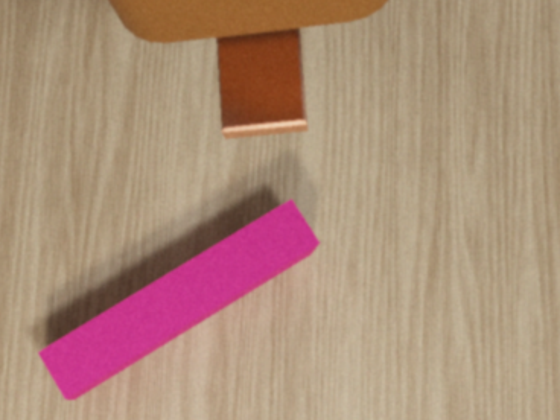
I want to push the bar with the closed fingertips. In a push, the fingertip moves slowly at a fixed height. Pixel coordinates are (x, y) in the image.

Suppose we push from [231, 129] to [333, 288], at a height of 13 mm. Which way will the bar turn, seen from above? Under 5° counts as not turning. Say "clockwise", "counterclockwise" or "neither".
clockwise
